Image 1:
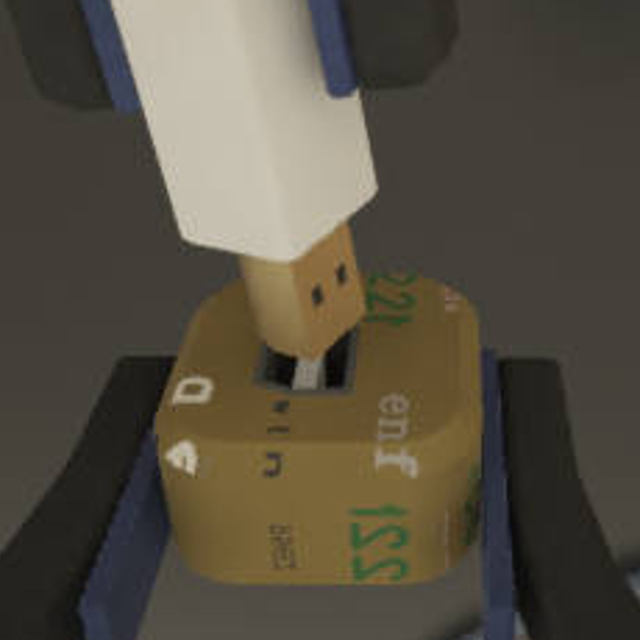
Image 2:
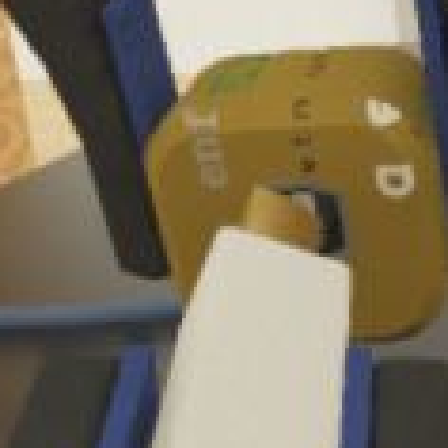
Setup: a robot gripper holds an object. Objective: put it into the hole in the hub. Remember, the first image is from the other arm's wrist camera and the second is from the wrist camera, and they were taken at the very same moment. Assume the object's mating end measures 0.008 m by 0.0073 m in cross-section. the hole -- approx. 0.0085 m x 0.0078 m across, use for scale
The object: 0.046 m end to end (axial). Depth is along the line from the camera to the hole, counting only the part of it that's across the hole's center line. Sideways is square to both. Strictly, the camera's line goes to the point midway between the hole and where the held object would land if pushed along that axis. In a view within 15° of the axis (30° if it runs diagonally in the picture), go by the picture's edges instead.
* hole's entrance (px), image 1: (307, 359)
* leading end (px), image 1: (310, 330)
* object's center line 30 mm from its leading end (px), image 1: (233, 19)
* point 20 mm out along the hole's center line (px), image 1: (292, 182)
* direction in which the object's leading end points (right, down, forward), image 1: [0.14, 0.89, 0.43]
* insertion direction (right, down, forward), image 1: [0.00, 0.87, 0.49]
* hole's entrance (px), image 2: (305, 224)
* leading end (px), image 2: (277, 228)
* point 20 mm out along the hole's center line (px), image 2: (257, 333)
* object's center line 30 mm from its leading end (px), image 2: (245, 430)
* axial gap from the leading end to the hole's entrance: 6 mm
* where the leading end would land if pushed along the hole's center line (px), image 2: (290, 199)
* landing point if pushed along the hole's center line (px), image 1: (314, 380)
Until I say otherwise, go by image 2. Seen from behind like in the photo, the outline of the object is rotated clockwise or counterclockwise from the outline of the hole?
clockwise
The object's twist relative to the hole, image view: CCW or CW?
CW
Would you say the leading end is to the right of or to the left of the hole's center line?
left
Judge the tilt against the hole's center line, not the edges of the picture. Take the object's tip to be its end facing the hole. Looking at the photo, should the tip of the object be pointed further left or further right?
It should be pointed further right.
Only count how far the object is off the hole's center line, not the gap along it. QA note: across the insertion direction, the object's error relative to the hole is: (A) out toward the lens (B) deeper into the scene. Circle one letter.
A
